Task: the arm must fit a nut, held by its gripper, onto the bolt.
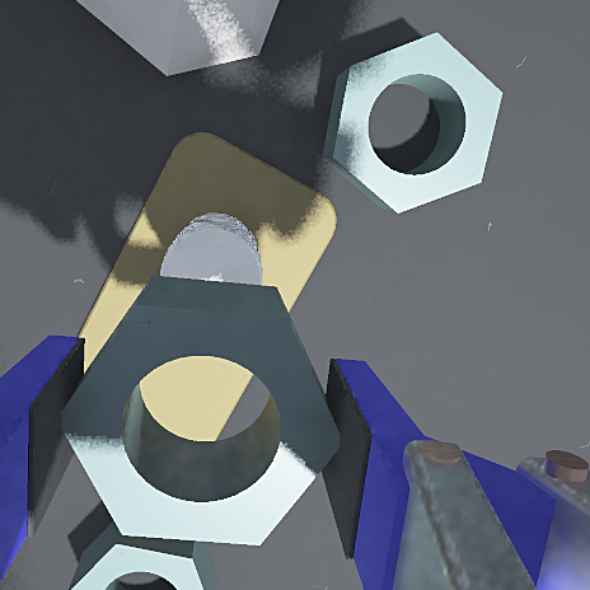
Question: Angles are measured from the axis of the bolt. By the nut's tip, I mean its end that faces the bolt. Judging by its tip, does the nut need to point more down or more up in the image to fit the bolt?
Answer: down
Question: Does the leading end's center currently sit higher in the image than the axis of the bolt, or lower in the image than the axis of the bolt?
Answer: lower
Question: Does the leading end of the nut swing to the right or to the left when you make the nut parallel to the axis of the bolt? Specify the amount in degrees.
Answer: 1 degree right
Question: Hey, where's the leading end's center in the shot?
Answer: [205, 381]
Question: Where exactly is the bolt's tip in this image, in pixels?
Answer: [211, 280]
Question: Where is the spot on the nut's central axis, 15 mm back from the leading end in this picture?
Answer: [202, 416]
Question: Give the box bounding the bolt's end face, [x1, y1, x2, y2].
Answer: [162, 231, 259, 326]
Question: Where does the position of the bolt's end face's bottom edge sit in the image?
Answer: [211, 327]
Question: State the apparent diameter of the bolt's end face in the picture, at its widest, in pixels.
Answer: 97
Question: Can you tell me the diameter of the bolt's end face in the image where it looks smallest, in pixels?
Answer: 95
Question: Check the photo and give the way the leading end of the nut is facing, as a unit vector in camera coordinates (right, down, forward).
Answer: [-0.02, -0.24, 0.97]
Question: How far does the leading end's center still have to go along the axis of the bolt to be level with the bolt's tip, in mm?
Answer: Unclear when looking along the axis: probably 23 to 38 mm. A side view would help.
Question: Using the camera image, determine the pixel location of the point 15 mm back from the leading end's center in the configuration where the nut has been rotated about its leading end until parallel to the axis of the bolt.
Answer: [201, 412]
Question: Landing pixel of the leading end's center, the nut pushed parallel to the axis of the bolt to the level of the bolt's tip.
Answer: [210, 340]
